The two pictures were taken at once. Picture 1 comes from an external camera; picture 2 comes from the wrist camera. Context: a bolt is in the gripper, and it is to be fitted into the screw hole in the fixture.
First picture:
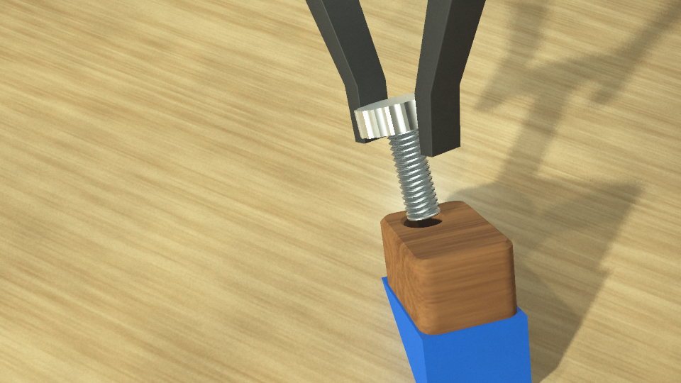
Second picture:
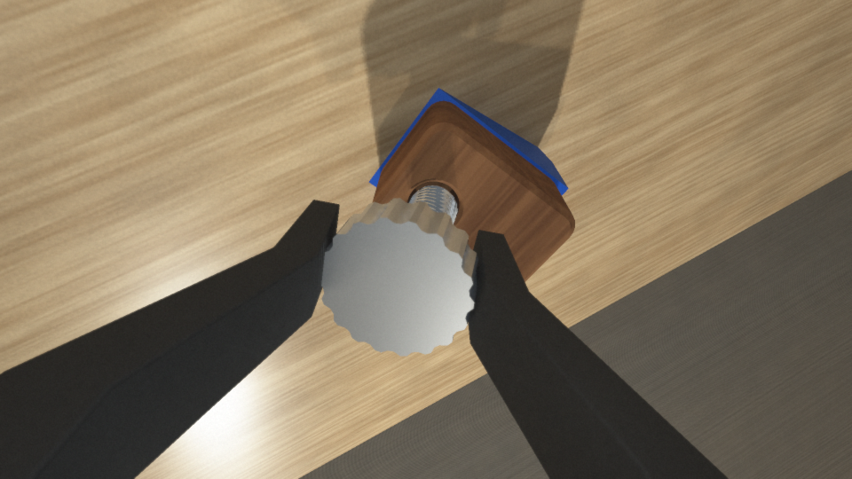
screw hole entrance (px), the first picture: (422, 219)
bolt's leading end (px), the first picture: (424, 215)
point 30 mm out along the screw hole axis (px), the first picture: (413, 134)
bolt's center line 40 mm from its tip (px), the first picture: (396, 101)
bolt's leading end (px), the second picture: (434, 206)
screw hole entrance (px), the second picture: (433, 207)
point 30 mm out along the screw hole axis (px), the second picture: (432, 268)
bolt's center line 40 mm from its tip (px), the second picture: (394, 290)
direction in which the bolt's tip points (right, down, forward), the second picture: [0.19, -0.44, 0.88]
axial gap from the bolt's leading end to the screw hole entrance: 1.1 mm
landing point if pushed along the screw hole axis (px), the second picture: (434, 204)
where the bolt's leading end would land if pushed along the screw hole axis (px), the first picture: (424, 218)

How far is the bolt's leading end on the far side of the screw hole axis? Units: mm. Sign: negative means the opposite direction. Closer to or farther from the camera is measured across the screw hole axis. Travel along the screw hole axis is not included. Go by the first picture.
0.4

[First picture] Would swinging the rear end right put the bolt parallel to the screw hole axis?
yes

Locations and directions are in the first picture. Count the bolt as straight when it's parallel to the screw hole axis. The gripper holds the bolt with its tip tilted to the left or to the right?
The tip is tilted to the right.

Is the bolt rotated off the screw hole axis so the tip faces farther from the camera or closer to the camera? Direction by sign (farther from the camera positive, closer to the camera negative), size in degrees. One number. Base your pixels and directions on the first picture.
-7

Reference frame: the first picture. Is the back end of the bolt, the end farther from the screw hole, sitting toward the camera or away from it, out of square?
Away from it

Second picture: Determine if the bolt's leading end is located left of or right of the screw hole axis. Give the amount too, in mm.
right, 0.2 mm

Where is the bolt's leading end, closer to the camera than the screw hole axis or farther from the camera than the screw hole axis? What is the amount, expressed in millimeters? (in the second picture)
closer, 0.7 mm
